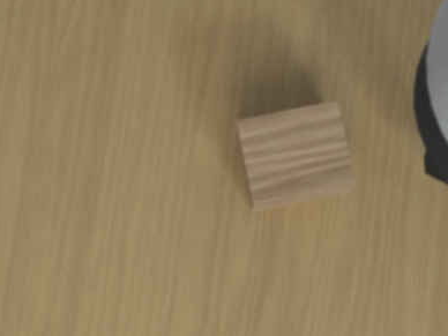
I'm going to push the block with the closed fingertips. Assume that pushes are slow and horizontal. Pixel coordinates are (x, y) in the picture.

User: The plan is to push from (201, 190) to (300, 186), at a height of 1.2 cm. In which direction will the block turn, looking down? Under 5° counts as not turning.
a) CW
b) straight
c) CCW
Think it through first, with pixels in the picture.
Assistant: In the picture, it goes mostly right.
The center of mass is at (293, 157).
The push's line passes below the center of mass.
Pushing right, below the center of mass, turns it counterclockwise.
Answer: c
